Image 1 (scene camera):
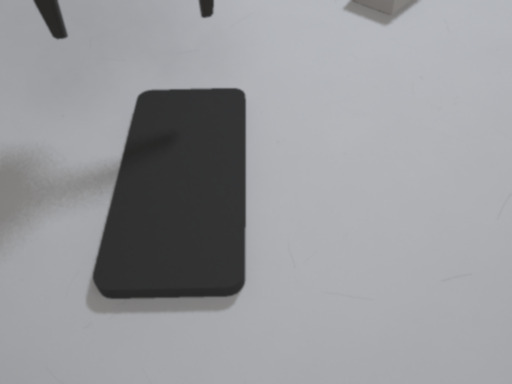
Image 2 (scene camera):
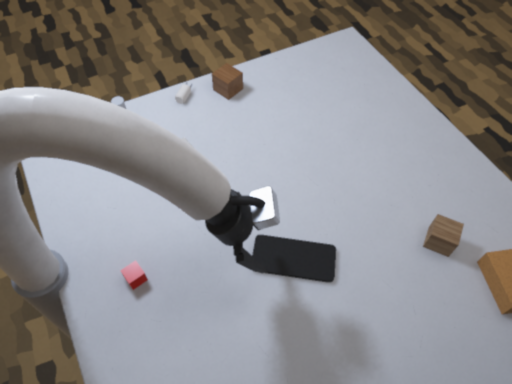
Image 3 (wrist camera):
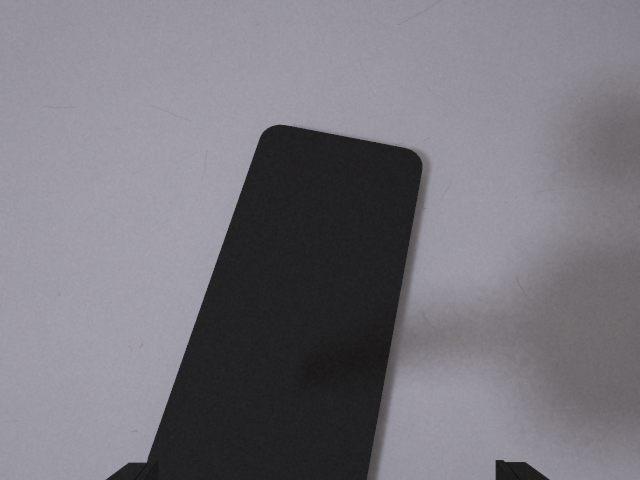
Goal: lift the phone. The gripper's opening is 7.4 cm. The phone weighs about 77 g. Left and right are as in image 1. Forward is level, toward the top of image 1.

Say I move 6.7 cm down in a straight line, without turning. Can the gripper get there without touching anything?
No
